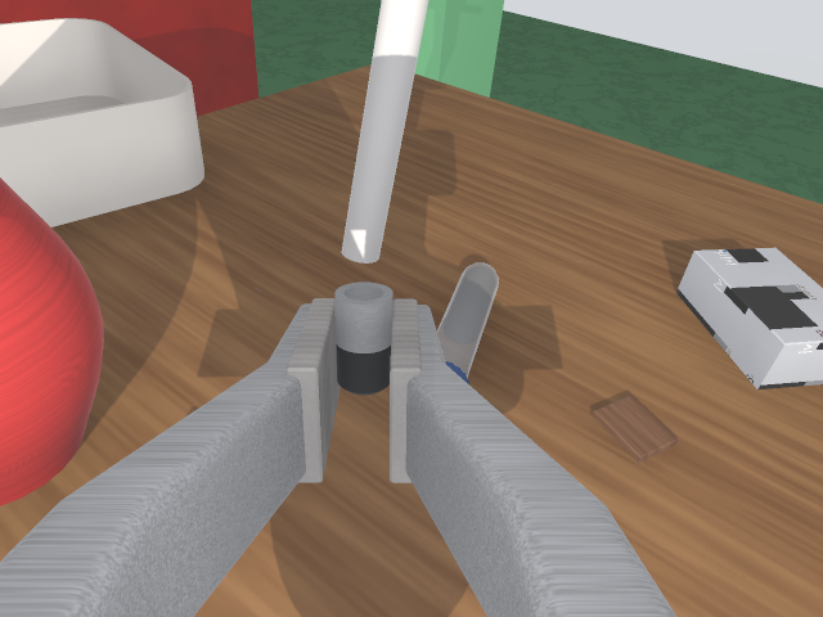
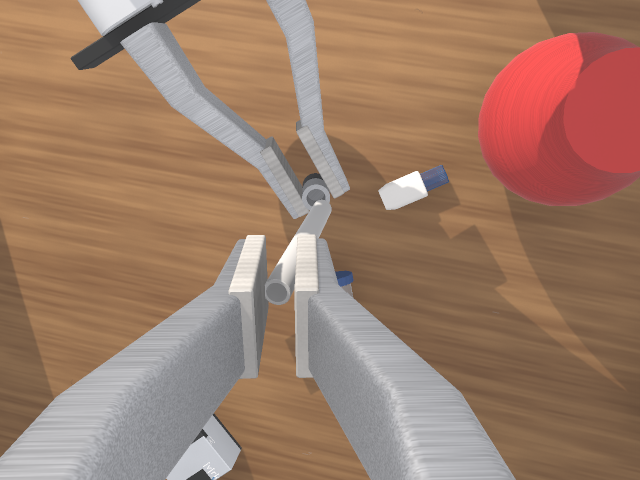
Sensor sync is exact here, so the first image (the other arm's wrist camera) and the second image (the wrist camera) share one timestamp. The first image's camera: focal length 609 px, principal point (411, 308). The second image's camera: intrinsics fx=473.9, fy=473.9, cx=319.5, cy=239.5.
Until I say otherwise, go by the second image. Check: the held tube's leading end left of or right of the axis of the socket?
right

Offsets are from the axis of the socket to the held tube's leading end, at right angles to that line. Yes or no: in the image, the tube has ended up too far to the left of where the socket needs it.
No

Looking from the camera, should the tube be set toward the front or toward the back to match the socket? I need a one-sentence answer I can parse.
It should be set toward the front.

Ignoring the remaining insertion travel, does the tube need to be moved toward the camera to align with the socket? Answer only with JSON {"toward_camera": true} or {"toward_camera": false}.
{"toward_camera": true}

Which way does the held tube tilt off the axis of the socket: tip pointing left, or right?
right

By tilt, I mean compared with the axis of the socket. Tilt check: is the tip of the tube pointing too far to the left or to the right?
right

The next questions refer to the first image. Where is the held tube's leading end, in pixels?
(360, 254)

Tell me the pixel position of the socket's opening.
(364, 292)

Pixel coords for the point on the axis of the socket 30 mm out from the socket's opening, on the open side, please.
(363, 159)

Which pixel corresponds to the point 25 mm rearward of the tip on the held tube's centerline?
(379, 146)

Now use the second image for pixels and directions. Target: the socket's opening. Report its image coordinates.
(316, 198)

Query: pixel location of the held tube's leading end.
(322, 208)

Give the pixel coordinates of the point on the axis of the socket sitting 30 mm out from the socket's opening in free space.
(317, 218)

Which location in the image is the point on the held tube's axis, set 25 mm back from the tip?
(312, 227)

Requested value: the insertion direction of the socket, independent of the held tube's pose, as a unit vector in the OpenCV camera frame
[-0.03, -0.36, 0.93]

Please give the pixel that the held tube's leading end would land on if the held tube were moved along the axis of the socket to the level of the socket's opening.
(321, 203)

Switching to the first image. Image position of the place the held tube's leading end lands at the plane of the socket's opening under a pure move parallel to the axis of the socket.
(360, 286)

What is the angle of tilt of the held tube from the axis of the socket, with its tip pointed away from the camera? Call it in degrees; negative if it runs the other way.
6

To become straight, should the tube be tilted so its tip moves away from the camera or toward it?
It should be tilted so its tip moves toward the camera.

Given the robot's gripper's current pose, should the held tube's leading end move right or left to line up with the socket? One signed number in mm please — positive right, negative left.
1

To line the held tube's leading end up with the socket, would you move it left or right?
right
